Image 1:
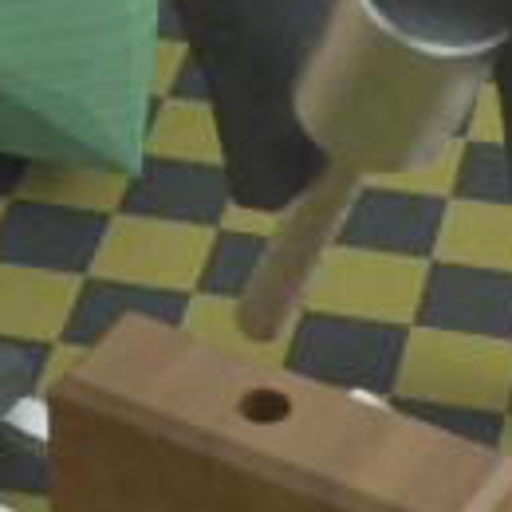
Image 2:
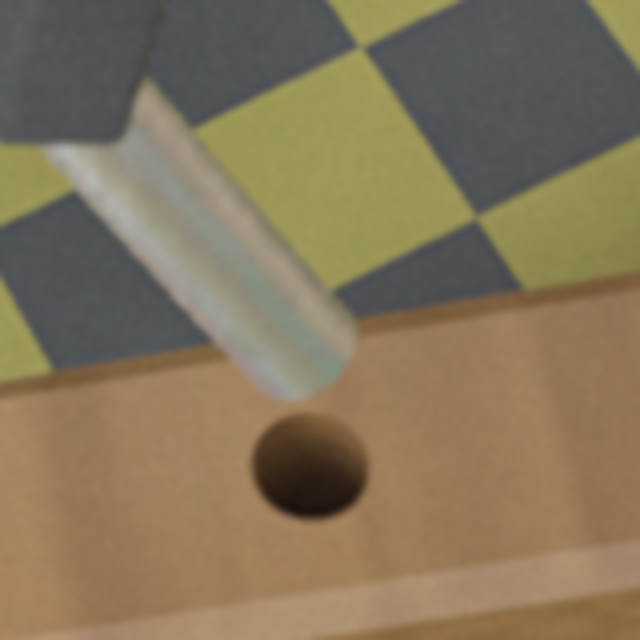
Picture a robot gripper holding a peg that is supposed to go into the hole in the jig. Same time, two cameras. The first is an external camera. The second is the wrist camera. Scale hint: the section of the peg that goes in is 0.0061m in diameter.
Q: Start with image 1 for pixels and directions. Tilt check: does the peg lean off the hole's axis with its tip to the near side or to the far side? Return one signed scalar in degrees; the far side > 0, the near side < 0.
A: 27

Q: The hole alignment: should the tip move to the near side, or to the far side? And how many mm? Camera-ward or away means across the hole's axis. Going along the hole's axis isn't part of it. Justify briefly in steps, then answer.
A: Image 1: tip at [260, 319], hole at [264, 406]
Image 2: tip at [305, 352], hole at [310, 466]
Let g be the gap along the axis, d the offset away from image 1's camera, and s the offset to the right in image 1
s ≈ -0.8 mm
In image 1 it looks 9.9 mm out along the axis: 0.77 g + 0.64 d = 9.9
In image 2 it looks 5.9 mm out along the axis: 0.35 g - 0.74 d - 0.58 s = 5.9
Solving: g = 13.6 mm, d = -0.9 mm
Final answer: 0.9 mm to the far side

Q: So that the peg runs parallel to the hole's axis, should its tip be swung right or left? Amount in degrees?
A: 12° right
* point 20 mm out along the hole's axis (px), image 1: [268, 269]
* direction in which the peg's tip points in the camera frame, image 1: [-0.18, 0.33, 0.93]
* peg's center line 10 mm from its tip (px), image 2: [211, 246]
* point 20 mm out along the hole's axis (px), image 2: [302, 325]
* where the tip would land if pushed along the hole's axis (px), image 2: [310, 445]
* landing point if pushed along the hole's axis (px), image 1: [257, 411]
